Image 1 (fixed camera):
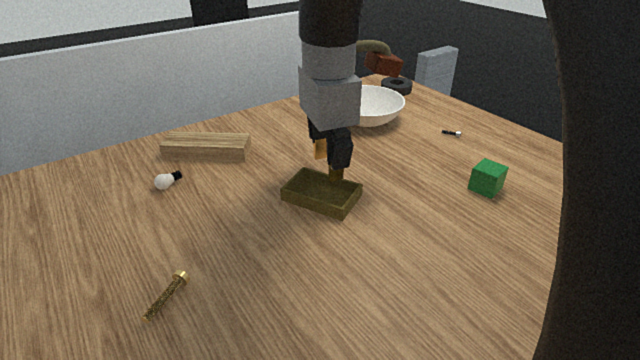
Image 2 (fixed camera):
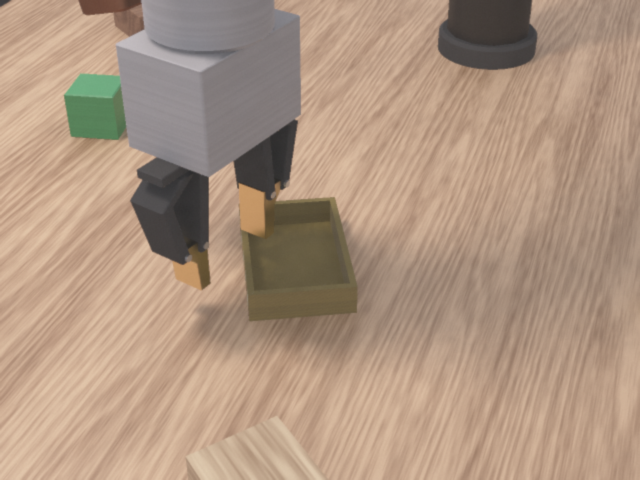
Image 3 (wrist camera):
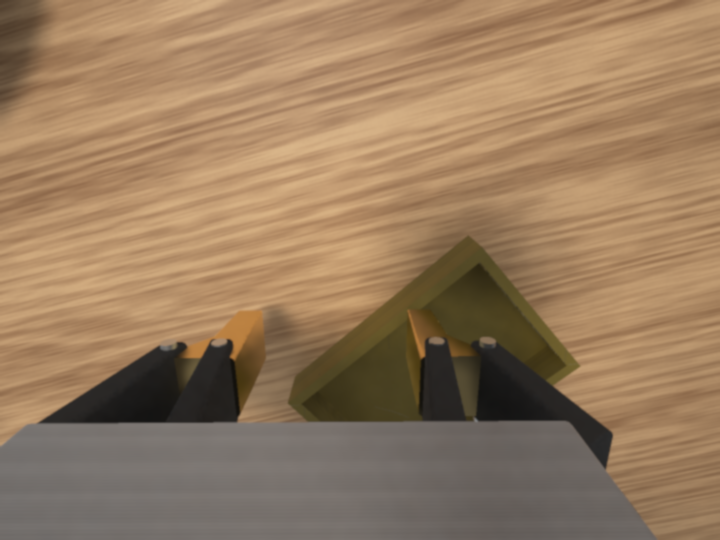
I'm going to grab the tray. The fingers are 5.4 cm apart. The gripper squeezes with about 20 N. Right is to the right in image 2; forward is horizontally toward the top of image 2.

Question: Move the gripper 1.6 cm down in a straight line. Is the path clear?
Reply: No
